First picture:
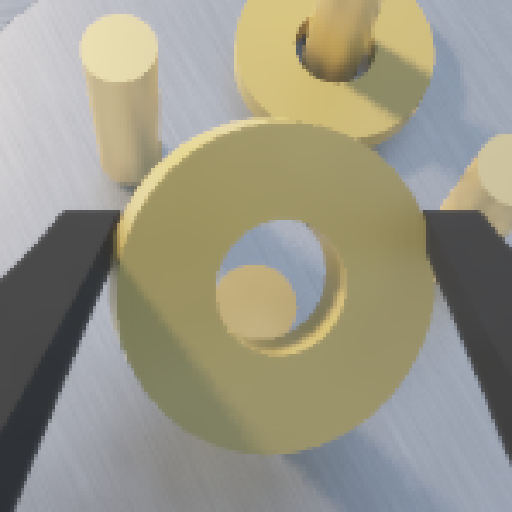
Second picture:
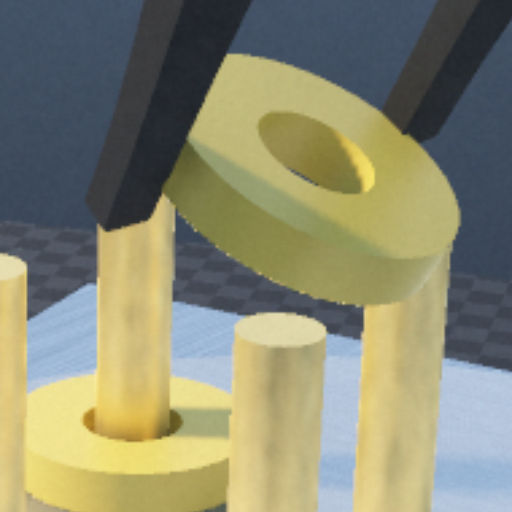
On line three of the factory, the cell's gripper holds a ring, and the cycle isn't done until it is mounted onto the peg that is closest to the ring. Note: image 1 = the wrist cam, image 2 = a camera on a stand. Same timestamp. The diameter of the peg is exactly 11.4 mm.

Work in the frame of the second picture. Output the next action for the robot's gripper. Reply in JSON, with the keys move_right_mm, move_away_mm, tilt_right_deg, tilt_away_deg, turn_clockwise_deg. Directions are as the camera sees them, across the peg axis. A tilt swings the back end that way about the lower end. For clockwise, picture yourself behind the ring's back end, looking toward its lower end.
{"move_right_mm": -0.2, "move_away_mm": -0.1, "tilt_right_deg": -24, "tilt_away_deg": 13, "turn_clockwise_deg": 0}
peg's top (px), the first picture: (254, 305)
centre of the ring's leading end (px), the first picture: (264, 275)
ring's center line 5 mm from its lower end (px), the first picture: (276, 283)
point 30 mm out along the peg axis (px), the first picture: (272, 244)
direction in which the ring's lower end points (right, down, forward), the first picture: [-0.27, 0.00, 0.96]
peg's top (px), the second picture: (280, 329)
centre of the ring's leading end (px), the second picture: (287, 200)
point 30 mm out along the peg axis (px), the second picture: (291, 94)
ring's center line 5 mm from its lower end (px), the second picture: (306, 168)
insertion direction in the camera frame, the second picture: [-0.01, 0.94, 0.34]
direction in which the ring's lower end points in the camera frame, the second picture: [-0.39, 0.75, 0.54]
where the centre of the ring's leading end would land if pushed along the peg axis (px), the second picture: (281, 329)
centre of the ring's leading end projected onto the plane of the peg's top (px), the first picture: (255, 305)
